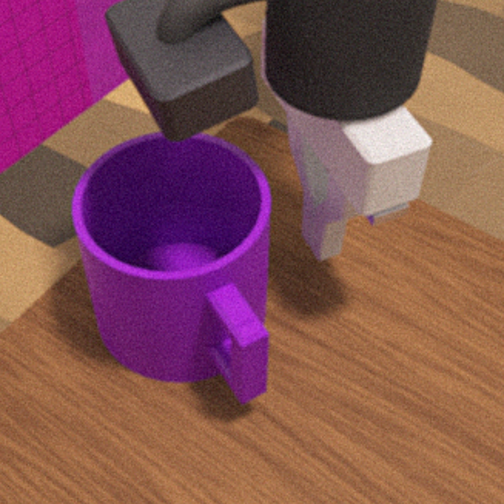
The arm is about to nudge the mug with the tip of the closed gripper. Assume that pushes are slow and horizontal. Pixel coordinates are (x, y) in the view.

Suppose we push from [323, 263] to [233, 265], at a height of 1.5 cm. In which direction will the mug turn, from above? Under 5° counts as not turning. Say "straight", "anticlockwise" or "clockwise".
anticlockwise
